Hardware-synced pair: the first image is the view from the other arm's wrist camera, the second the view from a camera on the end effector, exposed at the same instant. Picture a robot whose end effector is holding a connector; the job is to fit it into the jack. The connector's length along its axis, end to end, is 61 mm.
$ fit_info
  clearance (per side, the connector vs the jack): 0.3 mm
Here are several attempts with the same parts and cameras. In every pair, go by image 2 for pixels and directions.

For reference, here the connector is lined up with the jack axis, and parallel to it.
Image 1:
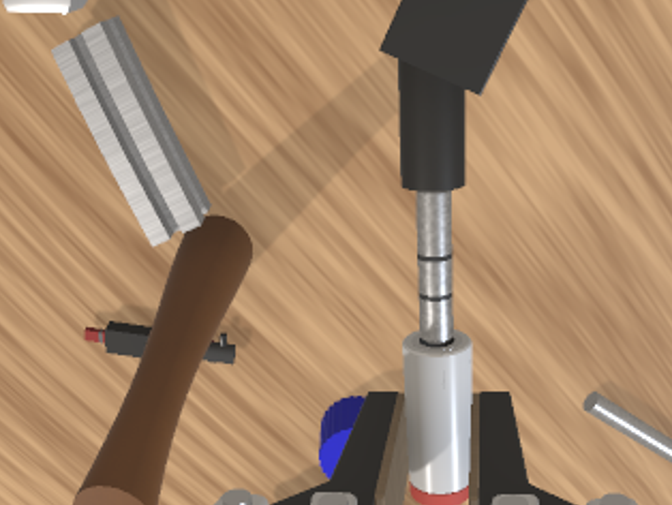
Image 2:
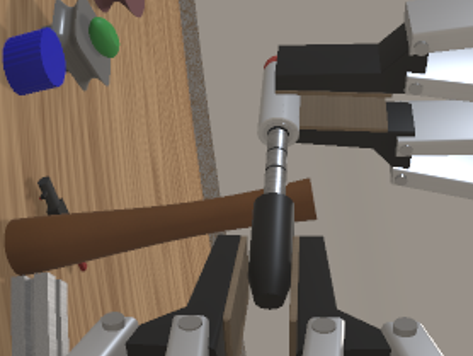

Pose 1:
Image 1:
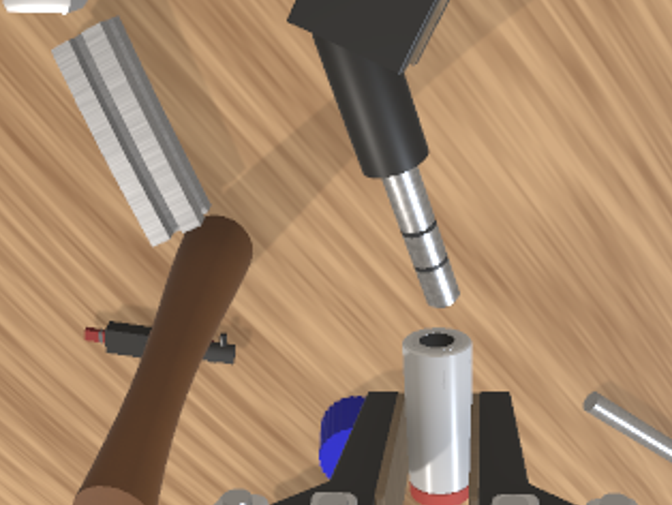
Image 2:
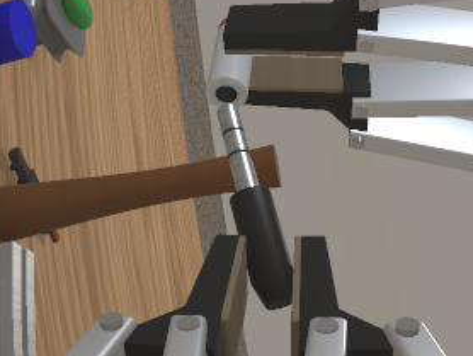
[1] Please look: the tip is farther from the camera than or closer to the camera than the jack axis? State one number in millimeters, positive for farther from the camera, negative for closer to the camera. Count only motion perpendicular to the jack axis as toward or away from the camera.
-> -1.9
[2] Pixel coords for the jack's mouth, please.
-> (226, 94)

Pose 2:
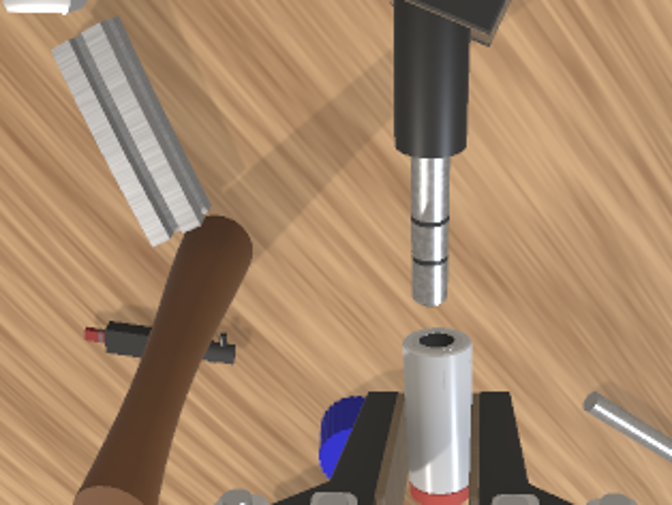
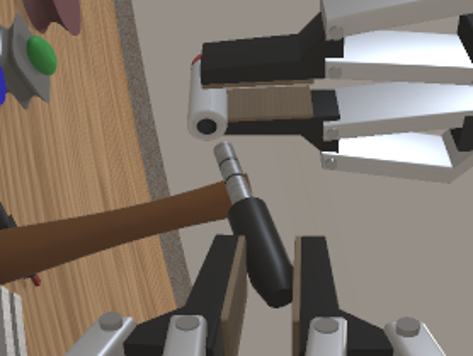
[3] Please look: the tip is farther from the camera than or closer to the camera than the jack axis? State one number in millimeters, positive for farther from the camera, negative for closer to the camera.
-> 0.2
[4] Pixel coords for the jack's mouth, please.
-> (206, 126)

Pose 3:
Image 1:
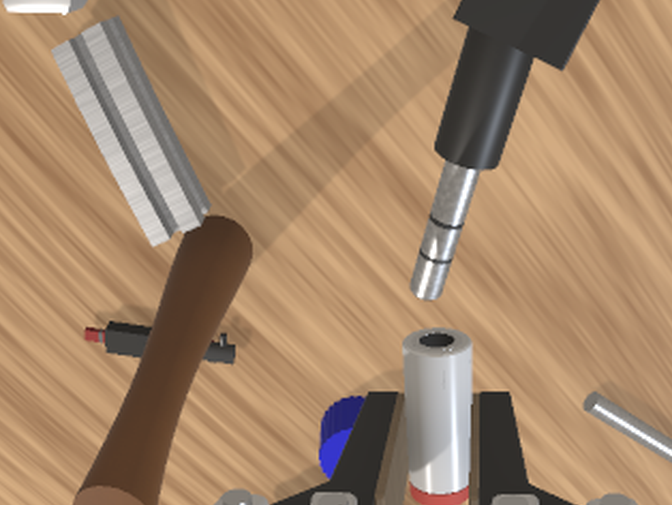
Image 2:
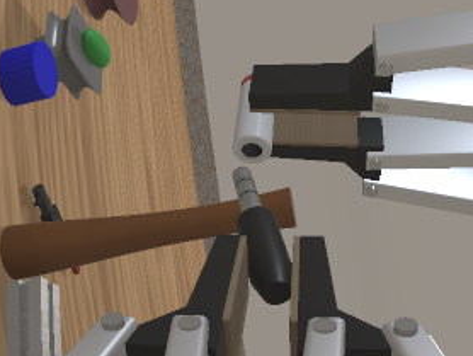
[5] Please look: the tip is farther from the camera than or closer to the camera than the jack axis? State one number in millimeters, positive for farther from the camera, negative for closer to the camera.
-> 2.7
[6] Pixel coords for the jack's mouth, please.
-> (251, 150)
